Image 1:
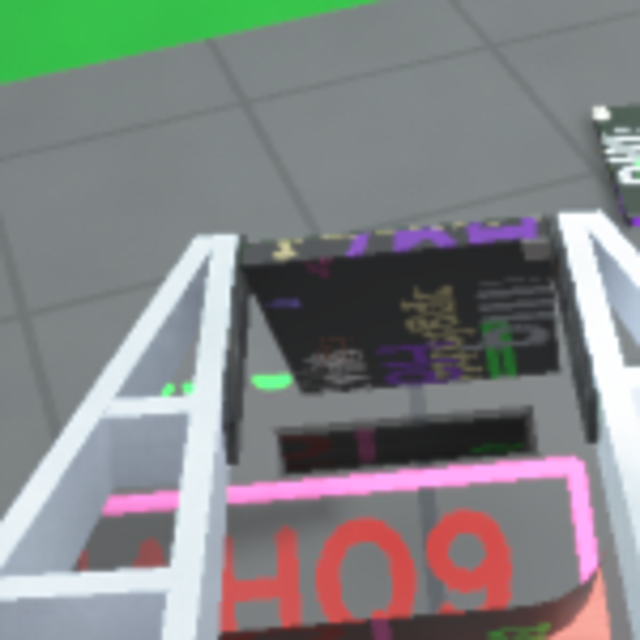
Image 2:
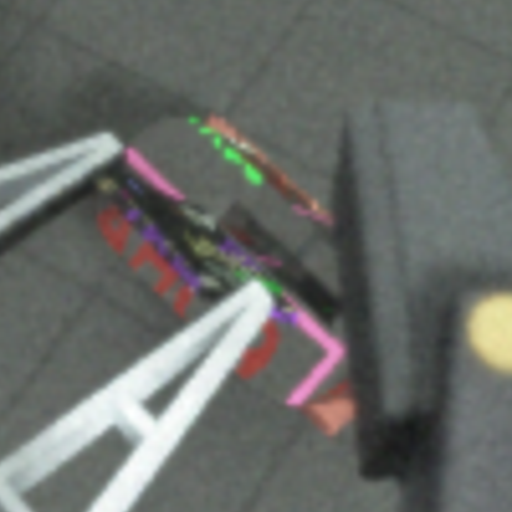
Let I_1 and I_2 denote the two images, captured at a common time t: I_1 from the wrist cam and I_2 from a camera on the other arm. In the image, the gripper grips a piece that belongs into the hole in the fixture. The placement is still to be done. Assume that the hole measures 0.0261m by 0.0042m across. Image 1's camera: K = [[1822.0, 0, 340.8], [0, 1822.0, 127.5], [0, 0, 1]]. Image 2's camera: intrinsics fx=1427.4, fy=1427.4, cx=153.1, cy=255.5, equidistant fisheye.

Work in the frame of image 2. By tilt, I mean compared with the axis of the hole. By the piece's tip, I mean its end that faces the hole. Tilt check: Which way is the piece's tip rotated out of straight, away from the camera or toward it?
The tip is rotated 4.1° toward the camera.
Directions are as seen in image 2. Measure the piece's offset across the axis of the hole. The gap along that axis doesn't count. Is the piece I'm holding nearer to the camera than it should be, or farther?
It's nearer than it should be.
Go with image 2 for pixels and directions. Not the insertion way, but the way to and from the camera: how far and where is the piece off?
2.6 mm too close to the camera
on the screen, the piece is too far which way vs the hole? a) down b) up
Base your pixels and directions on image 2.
a
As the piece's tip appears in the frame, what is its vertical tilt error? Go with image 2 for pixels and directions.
Tip tilted down
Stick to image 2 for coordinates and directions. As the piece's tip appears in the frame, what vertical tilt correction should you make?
Tip tilted up
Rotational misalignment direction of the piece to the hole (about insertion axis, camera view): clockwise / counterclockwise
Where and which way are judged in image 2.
clockwise
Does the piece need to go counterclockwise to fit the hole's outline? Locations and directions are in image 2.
Yes
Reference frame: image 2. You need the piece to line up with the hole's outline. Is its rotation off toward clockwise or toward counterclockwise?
It's off toward clockwise.
